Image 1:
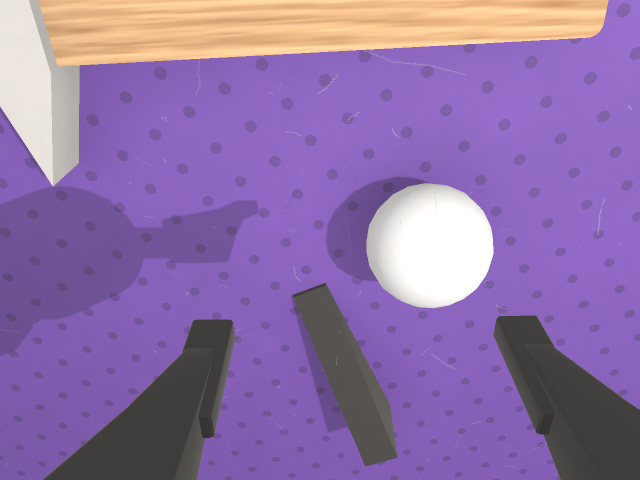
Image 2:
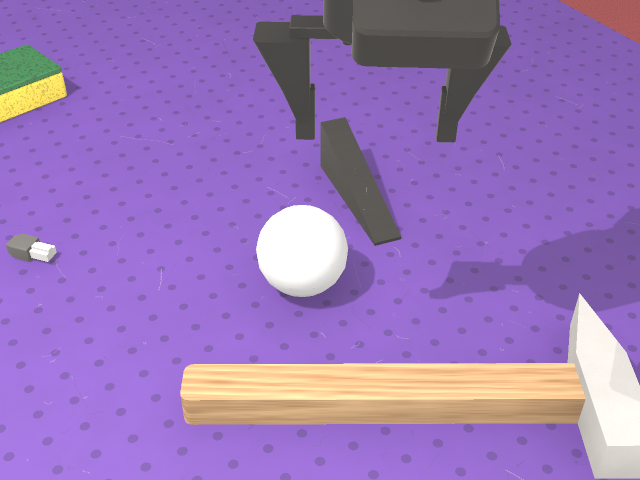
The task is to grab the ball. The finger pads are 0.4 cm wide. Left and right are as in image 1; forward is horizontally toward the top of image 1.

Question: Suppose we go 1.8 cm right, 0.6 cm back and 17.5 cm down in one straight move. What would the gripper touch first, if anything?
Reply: The table
